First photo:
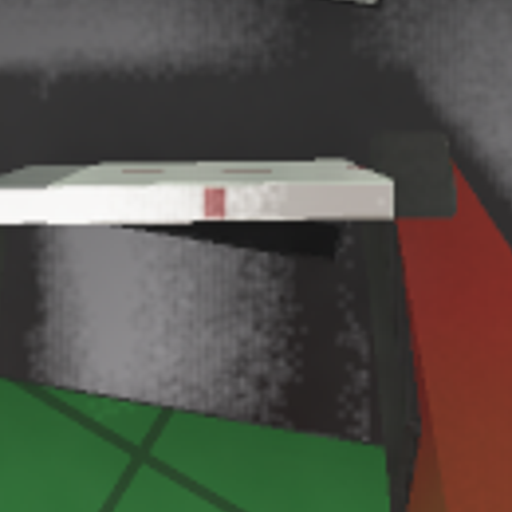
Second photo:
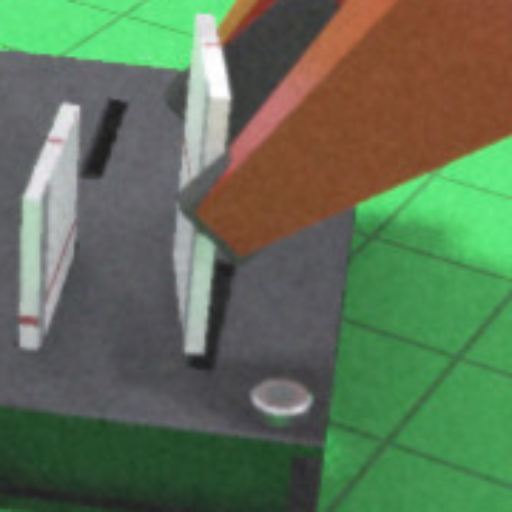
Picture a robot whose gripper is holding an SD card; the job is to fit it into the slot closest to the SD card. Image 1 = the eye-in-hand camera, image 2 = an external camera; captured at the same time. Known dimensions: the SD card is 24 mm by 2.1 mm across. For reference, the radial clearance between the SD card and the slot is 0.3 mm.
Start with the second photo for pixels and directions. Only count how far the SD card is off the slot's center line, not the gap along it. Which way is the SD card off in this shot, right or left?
It's off to the left.
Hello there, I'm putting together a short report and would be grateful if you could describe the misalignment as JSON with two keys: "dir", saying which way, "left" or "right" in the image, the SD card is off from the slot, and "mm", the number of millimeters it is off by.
{"dir": "left", "mm": 3.1}
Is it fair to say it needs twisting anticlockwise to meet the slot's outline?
No
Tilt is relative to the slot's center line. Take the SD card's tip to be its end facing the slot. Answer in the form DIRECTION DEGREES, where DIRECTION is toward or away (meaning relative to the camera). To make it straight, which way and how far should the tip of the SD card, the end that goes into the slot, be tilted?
away 3
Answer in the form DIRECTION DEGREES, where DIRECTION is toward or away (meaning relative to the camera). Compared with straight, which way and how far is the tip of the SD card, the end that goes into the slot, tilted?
toward 3
